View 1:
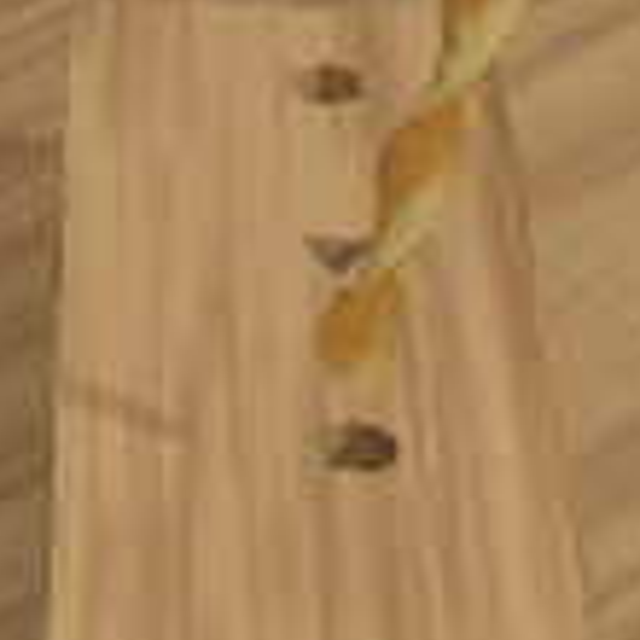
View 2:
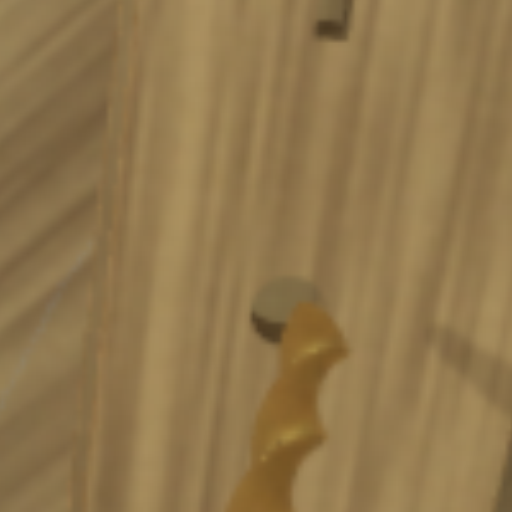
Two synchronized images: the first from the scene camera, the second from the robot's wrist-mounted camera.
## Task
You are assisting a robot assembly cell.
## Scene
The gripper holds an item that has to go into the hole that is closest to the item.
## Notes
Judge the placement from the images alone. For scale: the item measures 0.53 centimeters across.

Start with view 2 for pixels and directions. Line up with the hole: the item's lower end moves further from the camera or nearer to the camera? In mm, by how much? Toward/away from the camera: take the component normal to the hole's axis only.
2.1 mm further

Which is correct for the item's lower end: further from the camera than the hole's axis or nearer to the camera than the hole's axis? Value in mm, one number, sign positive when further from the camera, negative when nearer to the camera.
-2.1

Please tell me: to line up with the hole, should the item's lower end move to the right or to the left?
Left

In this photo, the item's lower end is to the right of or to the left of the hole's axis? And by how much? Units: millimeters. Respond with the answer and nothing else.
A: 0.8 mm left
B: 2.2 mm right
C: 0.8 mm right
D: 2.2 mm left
B

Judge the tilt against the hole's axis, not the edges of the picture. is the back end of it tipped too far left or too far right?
left

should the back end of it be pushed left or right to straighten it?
right
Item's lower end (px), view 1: [345, 367]
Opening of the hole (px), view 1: [354, 447]
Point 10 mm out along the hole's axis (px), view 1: [367, 323]
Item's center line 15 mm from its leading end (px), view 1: [416, 174]
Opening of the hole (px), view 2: [287, 311]
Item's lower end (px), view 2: [320, 328]
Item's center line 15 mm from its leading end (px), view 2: [293, 422]
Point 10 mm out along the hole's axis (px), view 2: [298, 369]
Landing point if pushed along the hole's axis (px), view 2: [311, 281]
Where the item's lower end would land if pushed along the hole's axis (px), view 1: [334, 469]

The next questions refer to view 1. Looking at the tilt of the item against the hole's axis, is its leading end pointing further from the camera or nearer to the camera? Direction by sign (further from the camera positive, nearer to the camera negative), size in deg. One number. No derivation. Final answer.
-3

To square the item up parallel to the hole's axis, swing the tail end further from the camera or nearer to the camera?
Nearer

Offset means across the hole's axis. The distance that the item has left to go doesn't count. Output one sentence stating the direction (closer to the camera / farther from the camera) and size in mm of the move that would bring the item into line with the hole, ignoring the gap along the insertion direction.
Move it 2.8 mm farther from the camera.

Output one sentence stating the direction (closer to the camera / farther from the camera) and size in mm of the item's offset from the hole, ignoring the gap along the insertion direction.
The item is 2.8 mm closer to the camera.
